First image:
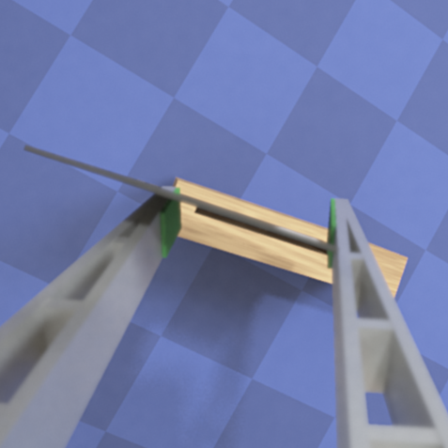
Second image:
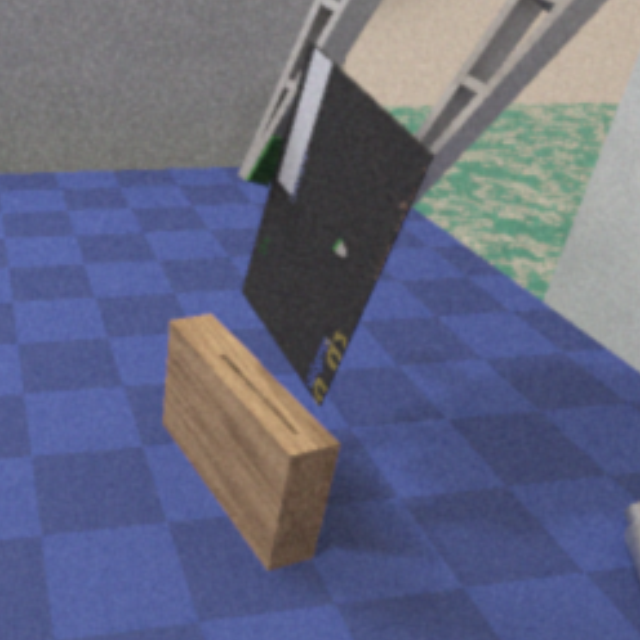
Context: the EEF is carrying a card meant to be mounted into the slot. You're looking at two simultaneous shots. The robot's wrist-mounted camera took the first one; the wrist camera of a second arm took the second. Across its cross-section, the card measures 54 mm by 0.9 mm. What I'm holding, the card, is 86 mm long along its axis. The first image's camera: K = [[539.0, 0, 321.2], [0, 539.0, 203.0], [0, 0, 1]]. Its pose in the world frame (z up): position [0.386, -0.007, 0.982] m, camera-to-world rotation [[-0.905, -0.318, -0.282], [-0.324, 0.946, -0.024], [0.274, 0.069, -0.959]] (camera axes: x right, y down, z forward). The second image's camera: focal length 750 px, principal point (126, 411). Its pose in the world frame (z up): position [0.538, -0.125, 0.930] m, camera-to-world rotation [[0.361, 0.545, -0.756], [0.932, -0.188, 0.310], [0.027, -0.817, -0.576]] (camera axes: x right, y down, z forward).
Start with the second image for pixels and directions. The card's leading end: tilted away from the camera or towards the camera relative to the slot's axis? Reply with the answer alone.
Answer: away
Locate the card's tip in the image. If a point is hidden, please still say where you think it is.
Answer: (278, 345)
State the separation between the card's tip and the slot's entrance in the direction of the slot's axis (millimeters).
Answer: 28.7 mm
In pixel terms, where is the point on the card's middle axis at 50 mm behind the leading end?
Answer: (323, 218)
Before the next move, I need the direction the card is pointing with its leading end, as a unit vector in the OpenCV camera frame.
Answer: [-0.09, 0.64, 0.77]
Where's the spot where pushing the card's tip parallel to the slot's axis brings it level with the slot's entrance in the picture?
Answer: (266, 417)
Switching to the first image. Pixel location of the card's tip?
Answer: (241, 215)
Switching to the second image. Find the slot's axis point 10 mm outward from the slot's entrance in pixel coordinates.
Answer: (260, 368)
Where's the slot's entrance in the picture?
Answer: (256, 391)
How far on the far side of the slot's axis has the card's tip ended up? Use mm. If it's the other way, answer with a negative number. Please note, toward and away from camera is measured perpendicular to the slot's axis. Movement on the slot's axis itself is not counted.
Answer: -15.5
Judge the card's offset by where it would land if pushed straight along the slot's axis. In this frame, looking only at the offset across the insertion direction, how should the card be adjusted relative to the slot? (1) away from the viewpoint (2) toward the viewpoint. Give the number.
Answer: 1
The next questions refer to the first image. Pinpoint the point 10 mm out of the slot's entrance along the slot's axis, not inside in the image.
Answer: (270, 236)
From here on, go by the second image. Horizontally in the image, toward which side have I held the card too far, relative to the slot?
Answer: The right.
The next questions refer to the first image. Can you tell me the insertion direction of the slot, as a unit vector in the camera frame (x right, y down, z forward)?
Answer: [-0.27, -0.07, 0.96]
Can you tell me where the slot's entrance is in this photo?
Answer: (266, 232)
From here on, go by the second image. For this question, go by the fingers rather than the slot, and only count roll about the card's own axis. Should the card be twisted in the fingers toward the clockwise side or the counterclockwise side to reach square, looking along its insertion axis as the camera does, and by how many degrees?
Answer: the counterclockwise side, 14 degrees
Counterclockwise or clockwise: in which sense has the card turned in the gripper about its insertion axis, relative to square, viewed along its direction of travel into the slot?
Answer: Clockwise
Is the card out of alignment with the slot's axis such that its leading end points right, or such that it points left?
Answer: left
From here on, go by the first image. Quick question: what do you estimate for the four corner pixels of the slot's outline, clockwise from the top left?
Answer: (196, 206), (332, 250), (330, 256), (194, 213)
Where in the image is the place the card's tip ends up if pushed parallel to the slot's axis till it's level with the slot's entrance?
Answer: (231, 208)
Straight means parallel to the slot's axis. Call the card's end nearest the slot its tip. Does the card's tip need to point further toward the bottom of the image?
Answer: No
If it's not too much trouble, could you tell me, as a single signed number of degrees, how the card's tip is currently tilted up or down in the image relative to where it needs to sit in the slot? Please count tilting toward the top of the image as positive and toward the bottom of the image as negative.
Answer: -7°
